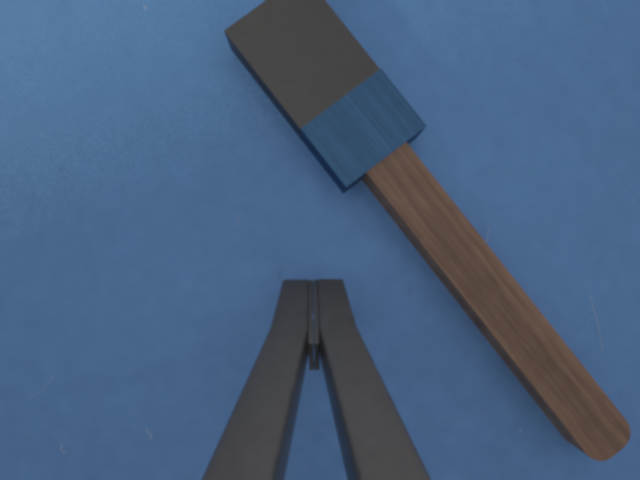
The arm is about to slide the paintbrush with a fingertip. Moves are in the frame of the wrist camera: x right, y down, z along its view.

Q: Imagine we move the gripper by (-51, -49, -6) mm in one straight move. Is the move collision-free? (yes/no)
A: yes

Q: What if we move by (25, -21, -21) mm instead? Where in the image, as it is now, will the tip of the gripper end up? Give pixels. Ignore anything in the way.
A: (396, 230)

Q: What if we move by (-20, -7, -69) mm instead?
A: (185, 309)
